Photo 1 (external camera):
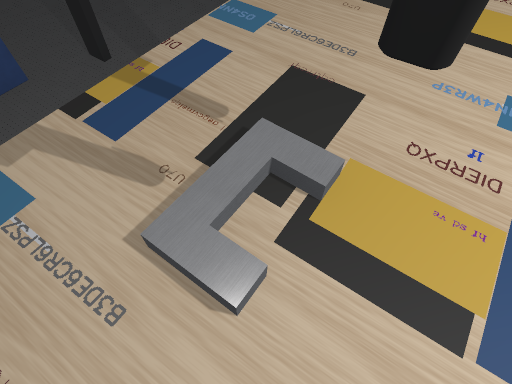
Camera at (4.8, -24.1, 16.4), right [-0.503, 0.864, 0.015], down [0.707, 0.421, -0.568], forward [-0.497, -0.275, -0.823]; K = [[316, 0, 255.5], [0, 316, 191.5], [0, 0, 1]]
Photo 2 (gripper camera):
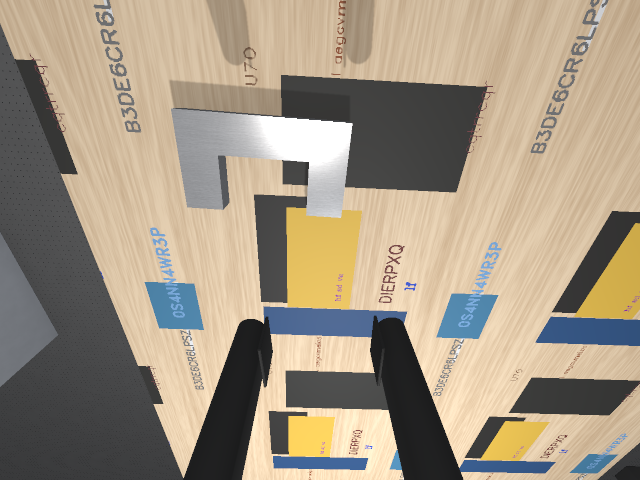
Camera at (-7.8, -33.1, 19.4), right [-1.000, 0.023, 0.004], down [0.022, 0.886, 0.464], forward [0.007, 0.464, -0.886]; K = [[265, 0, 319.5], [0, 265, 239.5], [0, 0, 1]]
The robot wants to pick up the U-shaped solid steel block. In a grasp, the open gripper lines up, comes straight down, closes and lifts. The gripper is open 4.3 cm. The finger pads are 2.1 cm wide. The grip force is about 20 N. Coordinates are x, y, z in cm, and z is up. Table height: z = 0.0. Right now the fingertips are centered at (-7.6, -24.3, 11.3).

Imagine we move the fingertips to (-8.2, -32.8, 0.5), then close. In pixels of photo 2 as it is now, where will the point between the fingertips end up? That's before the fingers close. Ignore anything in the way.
(325, 106)

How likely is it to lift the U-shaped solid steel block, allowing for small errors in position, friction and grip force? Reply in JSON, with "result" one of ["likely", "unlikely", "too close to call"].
{"result": "unlikely"}

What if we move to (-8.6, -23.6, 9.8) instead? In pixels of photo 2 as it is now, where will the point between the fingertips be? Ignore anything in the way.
(341, 319)

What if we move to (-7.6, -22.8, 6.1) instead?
(320, 288)
